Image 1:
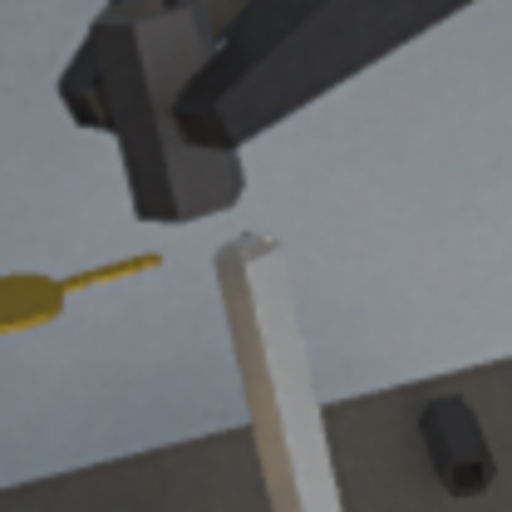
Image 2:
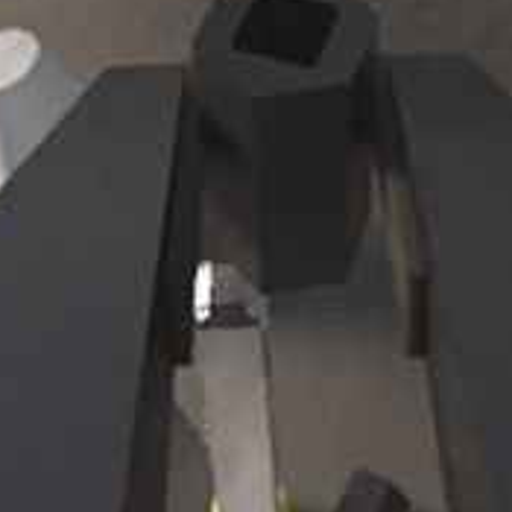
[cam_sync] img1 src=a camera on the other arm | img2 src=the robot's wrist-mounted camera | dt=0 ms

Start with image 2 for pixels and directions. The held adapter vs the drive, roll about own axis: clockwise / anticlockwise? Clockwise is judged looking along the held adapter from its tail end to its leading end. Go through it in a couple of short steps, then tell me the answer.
Across its leading end, its midline runs from x=223, y=207 to x=358, y=249
Matched to the drive, that would run from x=218, y=230 to x=361, y=226
So it's rolled about 22° clockwise
Final answer: Clockwise

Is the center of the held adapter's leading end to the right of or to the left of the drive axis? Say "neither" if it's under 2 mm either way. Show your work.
Leading end at x=290, y=228, drive at x=227, y=286
Gap along the axis ≈ 4.8 mm
Pushed straight on, it lands at x=291, y=261
Its miss has a component of 65.9 px to the right
Scale that way ≈ 11.31 px/mm
Offset = 65.9 / 11.31 = 5.8 mm
Final answer: Right

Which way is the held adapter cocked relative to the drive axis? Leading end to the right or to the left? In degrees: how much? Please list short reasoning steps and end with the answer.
Leading end at x=290, y=228
20 mm back along its center line: x=286, y=72
If it were straight, that would be at x=282, y=70
The difference has a component of 4.1 px to the right
At about 12.88 px/mm, that's 4.1 / 12.88 = 0.3 mm
Its tail end leans asin(0.3 / 20) = 1° that way, so its leading end points to the left
Final answer: Left, 1°

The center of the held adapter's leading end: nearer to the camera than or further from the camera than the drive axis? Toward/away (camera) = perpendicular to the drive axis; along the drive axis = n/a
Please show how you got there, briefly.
Image 2: leading end at x=290, y=228, drive at x=227, y=286
Image 1: leading end at x=192, y=203, drive at x=244, y=239
Let g be the gap along the axis, d the offset away from image 2's camera, and s the offset to the right in image 2
s ≈ 5.8 mm
In image 2 it looks 4.1 mm out along the axis: 0.55 g + 0.83 d - 0.04 s = 4.1
In image 1 it looks 5.7 mm out along the axis: 0.94 g - 0.23 d + 0.27 s = 5.7
Solving: g = 4.9 mm, d = 2.0 mm
Final answer: Further
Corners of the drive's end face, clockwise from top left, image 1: x=215, y=245, x=246, y=228, x=274, y=234, x=243, y=251
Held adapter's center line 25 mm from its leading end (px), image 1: x=145, y=7
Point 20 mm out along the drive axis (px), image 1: x=209, y=84
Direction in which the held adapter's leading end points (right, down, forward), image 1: [0.19, 0.89, 0.41]
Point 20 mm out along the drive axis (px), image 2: x=212, y=137
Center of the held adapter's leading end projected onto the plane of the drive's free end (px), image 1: x=200, y=240

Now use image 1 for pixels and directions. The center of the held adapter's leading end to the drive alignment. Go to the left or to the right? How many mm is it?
Right, 5.2 mm

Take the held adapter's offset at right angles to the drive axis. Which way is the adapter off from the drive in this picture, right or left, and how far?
Left, 5.2 mm

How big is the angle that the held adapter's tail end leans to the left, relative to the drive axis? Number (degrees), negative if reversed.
0
